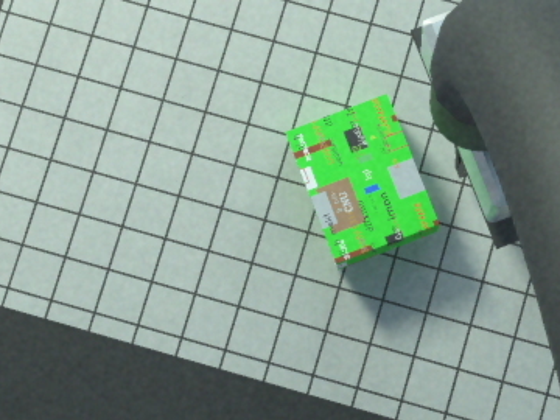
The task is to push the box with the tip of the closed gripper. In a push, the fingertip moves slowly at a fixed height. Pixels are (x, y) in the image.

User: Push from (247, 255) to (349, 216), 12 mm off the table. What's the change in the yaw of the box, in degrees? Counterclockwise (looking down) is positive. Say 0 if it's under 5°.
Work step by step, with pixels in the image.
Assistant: In the image, it goes mostly right.
The center of mass is at (362, 182).
The push's line passes below the center of mass.
Pushing right, below the center of mass, turns it counterclockwise.
Answer: 12
